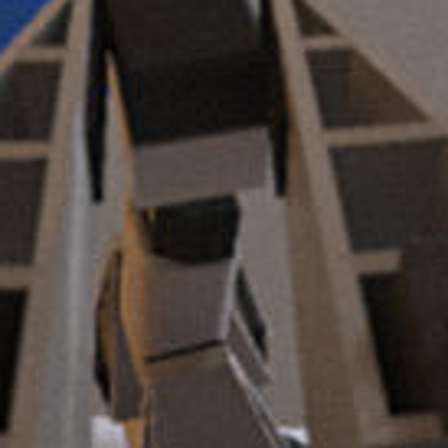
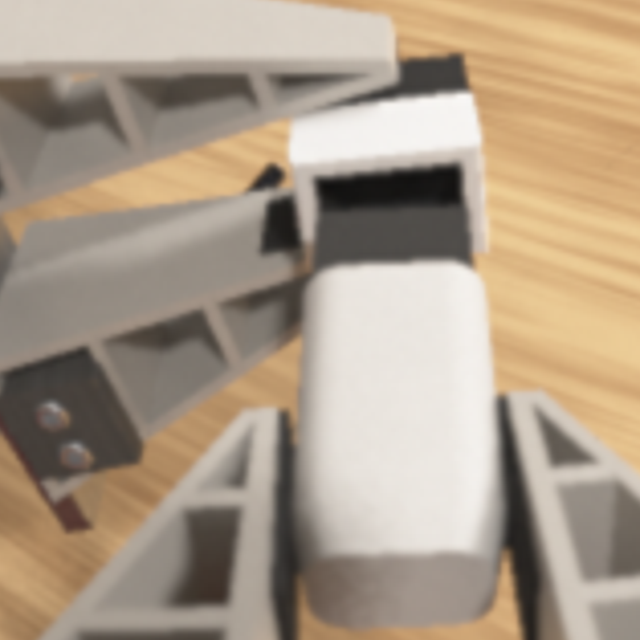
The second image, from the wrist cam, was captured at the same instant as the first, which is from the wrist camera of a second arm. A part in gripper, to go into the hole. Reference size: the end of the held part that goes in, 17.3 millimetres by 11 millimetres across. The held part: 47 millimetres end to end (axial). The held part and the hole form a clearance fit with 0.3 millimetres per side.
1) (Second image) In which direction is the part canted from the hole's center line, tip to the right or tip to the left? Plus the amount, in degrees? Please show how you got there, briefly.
Tip at (394, 244)
30 mm back along its center line: (397, 445)
If it were straight, that would be at (409, 426)
The difference has a component of 13.0 px to the left
At about 10.34 px/mm, that's 13.0 / 10.34 = 1.3 mm
Its back end leans asin(1.3 / 30) = 2° that way, so its tip points to the right
Answer: Right, 2°
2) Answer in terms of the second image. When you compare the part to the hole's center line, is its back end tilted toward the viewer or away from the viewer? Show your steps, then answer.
Tip at (394, 244)
30 mm back along its center line: (397, 445)
If it were straight, that would be at (409, 426)
The difference has a component of 19.5 px away from the viewer
At about 7.31 px/mm, that's 19.5 / 7.31 = 2.7 mm
Its back end leans asin(2.7 / 30) = 5° that way, so its tip points toward the viewer
Answer: Away
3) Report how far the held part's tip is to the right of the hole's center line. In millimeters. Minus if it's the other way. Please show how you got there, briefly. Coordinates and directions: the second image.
Tip at (394, 244), hole at (391, 209)
Gap along the axis ≈ 7.3 mm
Pushed straight in, it lands at (391, 209)
Its miss has a component of 0.2 px to the left
Scale that way ≈ 8.34 px/mm
Offset = 0.2 / 8.34 = 0.0 mm
Answer: 0.0
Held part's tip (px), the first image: (184, 169)
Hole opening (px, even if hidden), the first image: (183, 134)
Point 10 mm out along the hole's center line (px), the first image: (185, 181)
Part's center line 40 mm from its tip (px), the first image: (170, 329)
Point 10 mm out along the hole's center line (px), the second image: (395, 258)
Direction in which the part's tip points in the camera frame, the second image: [-0.02, -0.60, 0.80]
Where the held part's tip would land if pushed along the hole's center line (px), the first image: (183, 134)
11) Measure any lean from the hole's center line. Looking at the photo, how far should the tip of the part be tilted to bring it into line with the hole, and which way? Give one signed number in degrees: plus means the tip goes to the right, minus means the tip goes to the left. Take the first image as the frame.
-4°
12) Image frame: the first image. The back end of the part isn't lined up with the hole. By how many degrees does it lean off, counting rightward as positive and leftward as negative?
-4°
